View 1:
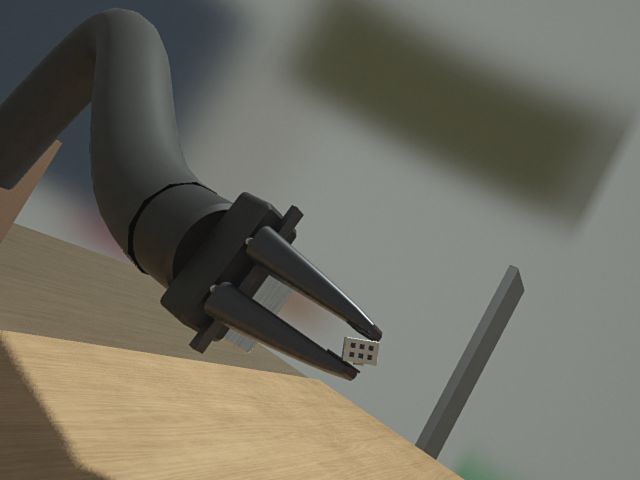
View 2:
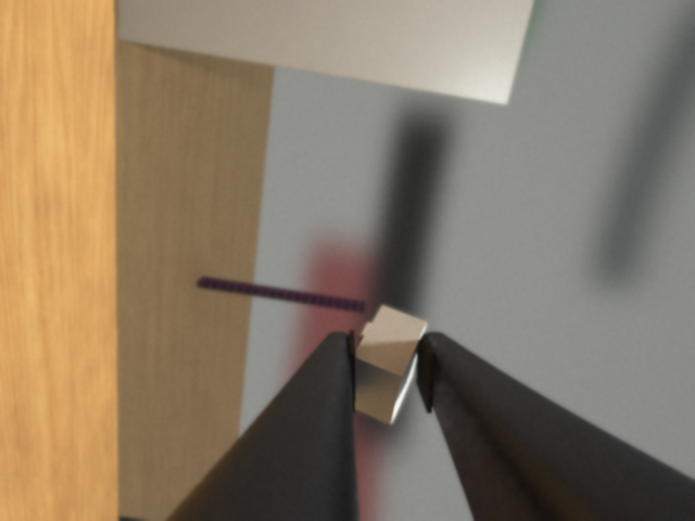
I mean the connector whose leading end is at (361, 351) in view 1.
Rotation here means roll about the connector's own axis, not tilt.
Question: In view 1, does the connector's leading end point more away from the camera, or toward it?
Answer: Toward
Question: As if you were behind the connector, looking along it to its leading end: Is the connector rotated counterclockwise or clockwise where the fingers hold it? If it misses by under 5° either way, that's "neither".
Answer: Clockwise
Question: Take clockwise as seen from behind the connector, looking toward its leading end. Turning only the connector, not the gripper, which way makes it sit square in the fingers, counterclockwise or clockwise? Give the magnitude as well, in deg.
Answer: Counterclockwise, 26°
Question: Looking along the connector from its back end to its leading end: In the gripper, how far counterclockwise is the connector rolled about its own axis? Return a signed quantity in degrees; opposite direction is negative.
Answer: -26
